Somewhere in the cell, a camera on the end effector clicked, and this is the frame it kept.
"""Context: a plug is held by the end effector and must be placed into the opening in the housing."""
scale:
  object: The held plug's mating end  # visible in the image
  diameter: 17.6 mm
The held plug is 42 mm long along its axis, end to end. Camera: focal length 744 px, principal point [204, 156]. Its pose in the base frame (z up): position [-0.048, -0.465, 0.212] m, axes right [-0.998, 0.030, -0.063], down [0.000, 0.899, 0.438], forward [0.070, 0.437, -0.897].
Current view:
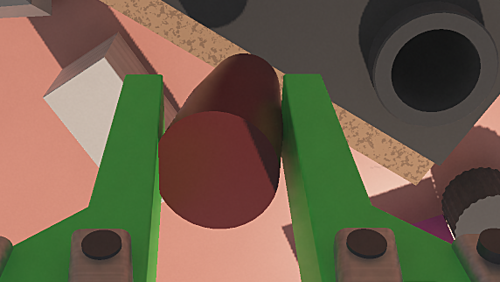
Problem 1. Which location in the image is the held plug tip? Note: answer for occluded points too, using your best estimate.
[244, 87]
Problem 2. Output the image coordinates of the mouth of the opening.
[435, 71]
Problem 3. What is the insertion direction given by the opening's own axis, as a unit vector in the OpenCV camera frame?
[0.06, -0.44, 0.90]
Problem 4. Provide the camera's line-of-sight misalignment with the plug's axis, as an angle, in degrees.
17.8
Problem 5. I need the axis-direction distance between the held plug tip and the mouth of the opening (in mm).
7.7
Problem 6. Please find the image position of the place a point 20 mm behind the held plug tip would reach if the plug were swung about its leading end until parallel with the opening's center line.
[243, 128]
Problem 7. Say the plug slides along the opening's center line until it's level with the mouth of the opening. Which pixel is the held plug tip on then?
[245, 74]
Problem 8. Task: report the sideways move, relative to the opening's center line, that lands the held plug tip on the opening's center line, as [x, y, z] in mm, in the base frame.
[-38.6, -0.2, 0.0]
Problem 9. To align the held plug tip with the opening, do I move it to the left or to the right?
Right
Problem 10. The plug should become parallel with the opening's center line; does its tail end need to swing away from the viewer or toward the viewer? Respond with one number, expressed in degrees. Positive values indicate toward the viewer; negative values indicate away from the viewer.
-5.2
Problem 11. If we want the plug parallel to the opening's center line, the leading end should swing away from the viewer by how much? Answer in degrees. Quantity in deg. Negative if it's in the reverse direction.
-5.2
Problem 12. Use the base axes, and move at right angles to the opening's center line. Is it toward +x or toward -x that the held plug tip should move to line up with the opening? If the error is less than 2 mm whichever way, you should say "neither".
-x
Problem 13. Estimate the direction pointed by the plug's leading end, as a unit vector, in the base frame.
[-0.09, 0.07, -0.99]
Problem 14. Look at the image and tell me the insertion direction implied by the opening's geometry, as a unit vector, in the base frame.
[0.00, 0.00, -1.00]
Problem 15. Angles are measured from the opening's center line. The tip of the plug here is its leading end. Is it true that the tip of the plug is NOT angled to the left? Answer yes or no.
yes
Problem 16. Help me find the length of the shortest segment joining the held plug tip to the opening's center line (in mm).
38.6
